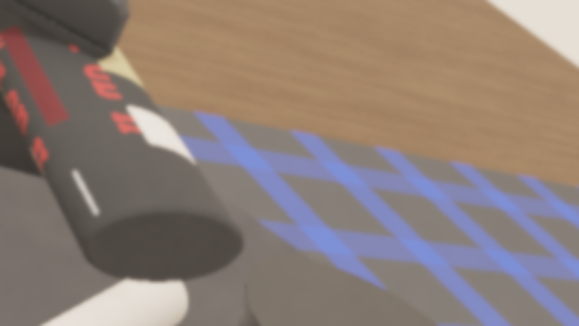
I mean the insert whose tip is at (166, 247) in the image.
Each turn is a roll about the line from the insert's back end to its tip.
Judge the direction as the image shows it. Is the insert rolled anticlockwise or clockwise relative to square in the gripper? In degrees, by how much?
8.0° anticlockwise
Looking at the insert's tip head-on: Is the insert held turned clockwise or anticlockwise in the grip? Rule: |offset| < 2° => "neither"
Anticlockwise
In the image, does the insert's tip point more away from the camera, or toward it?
Toward
